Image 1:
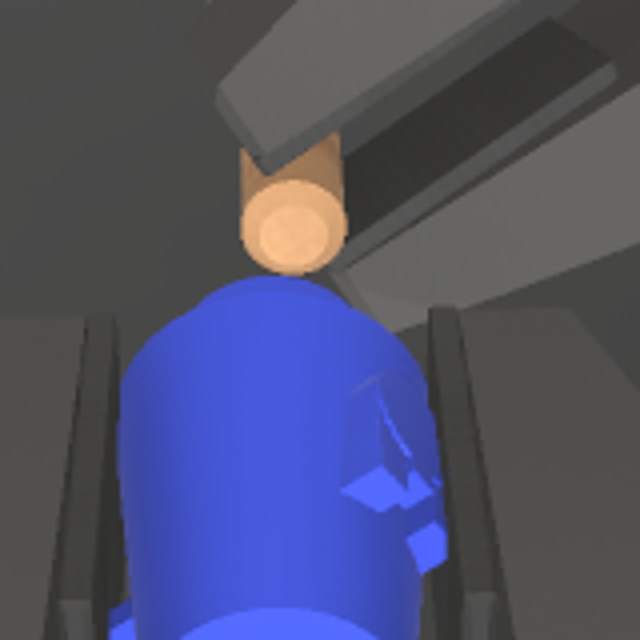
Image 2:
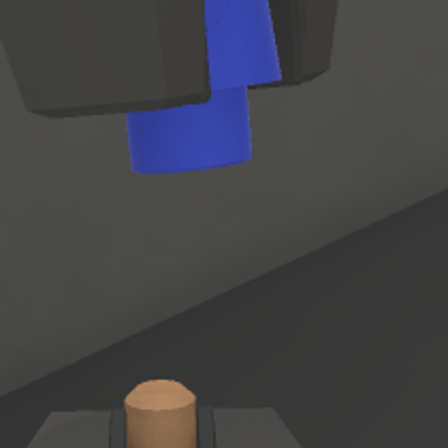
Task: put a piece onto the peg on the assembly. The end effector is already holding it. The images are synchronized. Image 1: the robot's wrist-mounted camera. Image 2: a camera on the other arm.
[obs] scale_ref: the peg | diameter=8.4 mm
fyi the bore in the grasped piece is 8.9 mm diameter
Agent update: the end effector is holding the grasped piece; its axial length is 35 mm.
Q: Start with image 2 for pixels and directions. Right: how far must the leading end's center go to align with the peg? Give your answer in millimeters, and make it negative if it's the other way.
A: -4.5
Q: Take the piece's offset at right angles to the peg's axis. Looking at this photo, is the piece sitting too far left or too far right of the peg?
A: It's sitting too far right.
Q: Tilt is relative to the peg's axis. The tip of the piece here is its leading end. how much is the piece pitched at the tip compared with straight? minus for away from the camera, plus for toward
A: +2°
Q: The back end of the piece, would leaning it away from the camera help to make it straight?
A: No
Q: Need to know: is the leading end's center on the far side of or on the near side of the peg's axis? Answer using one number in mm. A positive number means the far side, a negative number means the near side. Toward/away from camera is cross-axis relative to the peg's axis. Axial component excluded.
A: -0.5
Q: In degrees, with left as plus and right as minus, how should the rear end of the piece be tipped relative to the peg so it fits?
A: -4°
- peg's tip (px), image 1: [293, 236]
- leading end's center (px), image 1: [272, 356]
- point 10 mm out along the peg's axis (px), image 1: [295, 297]
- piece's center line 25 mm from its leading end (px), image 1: [276, 595]
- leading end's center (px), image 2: [191, 165]
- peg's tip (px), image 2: [159, 387]
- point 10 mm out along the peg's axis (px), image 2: [156, 304]
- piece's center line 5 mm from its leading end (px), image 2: [187, 118]
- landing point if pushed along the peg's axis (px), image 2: [197, 387]
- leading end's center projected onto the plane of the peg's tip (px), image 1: [269, 189]
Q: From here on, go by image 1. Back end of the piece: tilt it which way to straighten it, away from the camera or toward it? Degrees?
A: Toward the camera, 4°
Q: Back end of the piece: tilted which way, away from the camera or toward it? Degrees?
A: Away from the camera, 4°
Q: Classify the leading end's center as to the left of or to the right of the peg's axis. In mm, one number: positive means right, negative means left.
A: -1.8
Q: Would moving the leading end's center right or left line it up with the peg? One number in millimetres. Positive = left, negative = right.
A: -1.8
